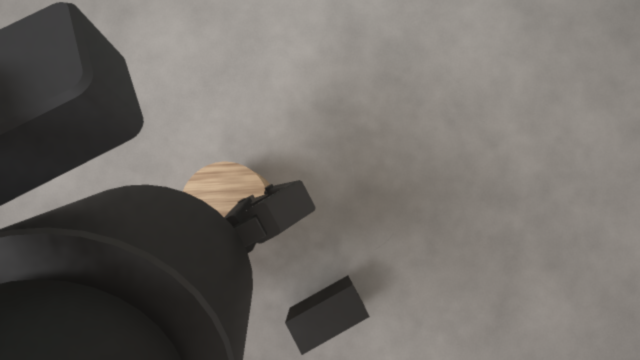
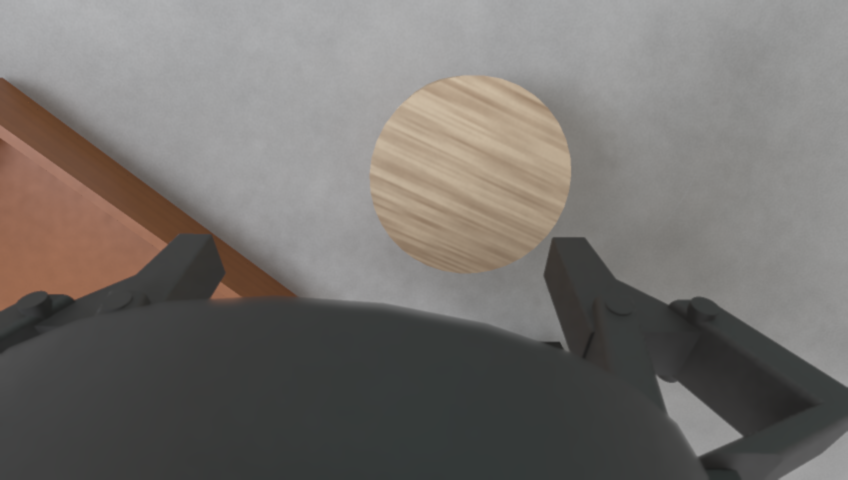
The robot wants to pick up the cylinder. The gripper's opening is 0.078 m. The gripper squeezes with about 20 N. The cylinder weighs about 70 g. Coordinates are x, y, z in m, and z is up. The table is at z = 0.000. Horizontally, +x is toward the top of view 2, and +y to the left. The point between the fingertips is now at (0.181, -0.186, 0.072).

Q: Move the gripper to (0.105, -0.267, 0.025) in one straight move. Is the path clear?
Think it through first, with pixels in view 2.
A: Path of the gripper's tip: (383, 256) to (599, 382)
Height above the table: 0.072 m to 0.025 m
After 0.107 m, a finger hits the block at (483, 398).
Answer: No

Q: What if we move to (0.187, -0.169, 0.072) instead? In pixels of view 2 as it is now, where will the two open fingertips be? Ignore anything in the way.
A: (141, 230) and (476, 233)
